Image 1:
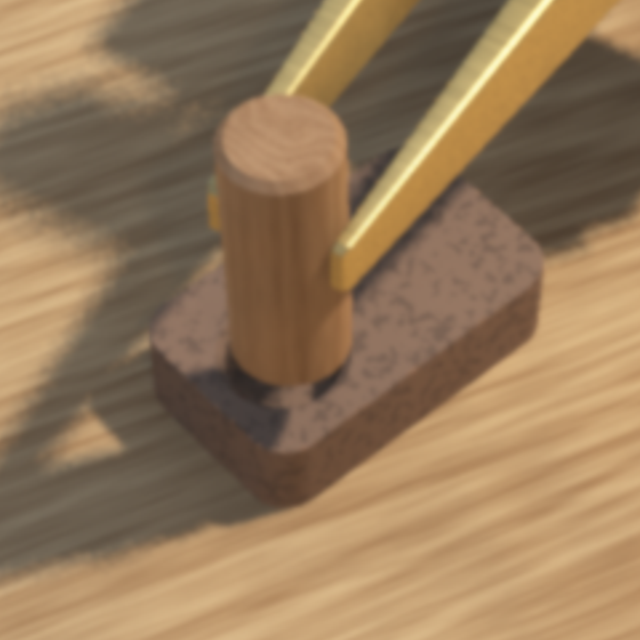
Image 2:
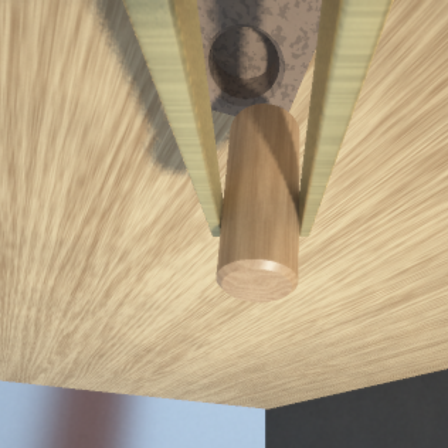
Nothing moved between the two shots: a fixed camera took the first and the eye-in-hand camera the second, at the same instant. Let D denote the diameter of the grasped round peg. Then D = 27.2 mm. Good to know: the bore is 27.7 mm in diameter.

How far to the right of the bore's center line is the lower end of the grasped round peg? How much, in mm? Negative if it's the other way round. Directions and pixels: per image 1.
1.9
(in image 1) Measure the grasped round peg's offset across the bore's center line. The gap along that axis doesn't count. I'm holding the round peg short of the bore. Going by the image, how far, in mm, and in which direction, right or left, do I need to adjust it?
1.9 mm, left
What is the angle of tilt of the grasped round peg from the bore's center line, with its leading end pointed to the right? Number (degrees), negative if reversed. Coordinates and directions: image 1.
1
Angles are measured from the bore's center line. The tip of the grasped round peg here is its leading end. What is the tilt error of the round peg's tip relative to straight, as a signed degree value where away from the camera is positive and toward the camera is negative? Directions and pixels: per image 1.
-2°
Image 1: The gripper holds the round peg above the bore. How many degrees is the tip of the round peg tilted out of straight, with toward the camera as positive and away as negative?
+2°
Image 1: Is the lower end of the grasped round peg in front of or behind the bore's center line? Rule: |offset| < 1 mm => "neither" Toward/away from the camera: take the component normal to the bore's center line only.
in front
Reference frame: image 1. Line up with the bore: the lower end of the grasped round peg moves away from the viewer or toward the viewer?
away
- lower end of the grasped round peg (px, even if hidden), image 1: x=291, y=342
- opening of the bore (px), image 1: x=283, y=353
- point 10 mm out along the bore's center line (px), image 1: x=283, y=328
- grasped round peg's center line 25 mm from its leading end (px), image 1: x=287, y=271
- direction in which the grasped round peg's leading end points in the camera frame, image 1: [0.04, 0.54, 0.84]
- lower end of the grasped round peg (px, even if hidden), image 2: x=265, y=132
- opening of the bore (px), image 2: x=244, y=69
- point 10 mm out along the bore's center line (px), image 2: x=243, y=88
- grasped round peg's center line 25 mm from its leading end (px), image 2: x=262, y=183
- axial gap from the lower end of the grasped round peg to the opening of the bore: 21.2 mm
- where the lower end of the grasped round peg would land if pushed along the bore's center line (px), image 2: x=264, y=92
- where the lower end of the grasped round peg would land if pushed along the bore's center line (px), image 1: x=292, y=397
